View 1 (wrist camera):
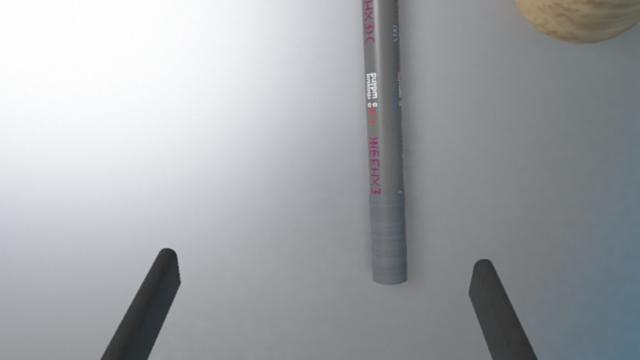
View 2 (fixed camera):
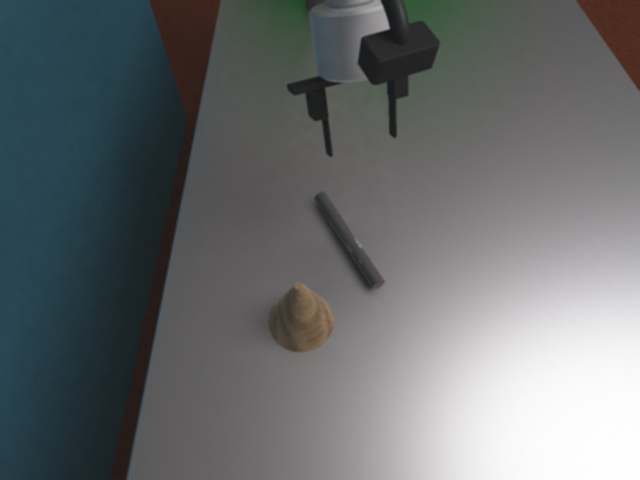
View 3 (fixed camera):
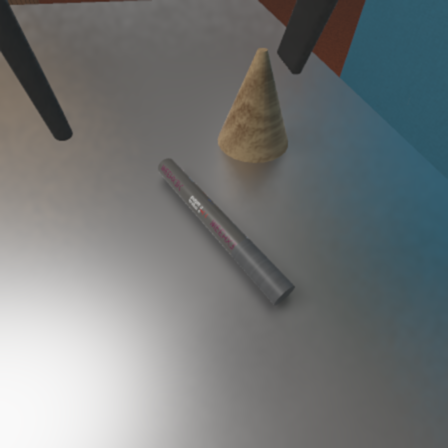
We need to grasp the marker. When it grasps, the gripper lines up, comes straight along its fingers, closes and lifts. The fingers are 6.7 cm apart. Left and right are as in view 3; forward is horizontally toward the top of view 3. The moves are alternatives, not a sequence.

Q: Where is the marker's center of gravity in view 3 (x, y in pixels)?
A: (214, 219)

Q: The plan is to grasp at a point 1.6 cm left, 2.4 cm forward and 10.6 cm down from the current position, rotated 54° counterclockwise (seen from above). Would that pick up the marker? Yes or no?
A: No

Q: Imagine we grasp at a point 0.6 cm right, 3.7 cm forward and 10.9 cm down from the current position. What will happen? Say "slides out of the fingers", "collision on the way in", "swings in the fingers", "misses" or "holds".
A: holds
